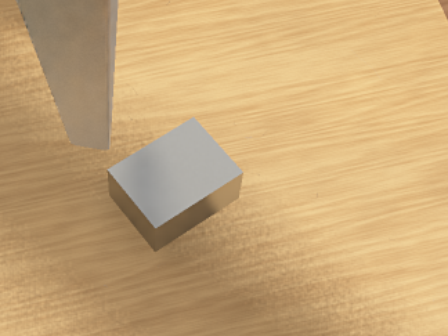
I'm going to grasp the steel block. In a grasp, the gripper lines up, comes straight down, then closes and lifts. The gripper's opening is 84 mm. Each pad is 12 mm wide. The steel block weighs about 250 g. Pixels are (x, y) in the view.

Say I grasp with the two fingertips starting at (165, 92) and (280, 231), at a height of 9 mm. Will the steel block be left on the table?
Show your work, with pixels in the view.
Way in: clear.
The fingers overlap it by 13 mm from their tips.
Width at the pads: 33 mm
Once gripped, the pads press on it head-on.
Weight: about 250 g
Center of mass: (174, 184), 21 mm horizontally from the middle of where it's gripped
The pads can hold that.
Answer: No
